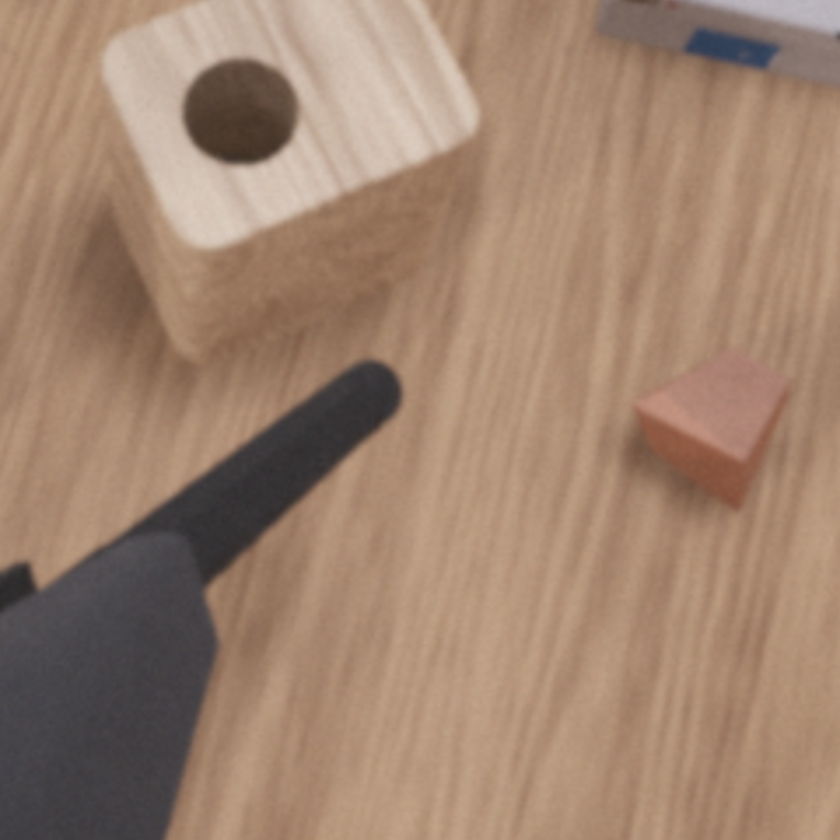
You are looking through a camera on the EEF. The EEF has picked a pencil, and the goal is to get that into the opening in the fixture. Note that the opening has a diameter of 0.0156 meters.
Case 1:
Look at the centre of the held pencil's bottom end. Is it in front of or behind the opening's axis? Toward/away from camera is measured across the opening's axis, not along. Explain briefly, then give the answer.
Leading end at [373, 390], opening at [240, 111]
Gap along the axis ≈ 7.4 mm
Pushed straight in, it lands at [367, 406]
Its miss has a component of 268.9 px toward the viewer
Scale that way ≈ 7.46 px/mm
Offset = 268.9 / 7.46 = 36.0 mm
Final answer: In front
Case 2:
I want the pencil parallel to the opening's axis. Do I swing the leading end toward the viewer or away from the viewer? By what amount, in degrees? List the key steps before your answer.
Leading end at [373, 390]
50 mm back along its center line: [239, 499]
If it were straight, that would be at [428, 240]
The difference has a component of 260.9 px toward the viewer
At about 10.58 px/mm, that's 260.9 / 10.58 = 24.7 mm
Its back end leans asin(24.7 / 50) = 30° that way, so its leading end points away from the viewer
Final answer: Toward, 30°
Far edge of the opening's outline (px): [252, 58]
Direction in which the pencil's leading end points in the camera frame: [0.00, -0.16, 0.99]
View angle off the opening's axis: 25°
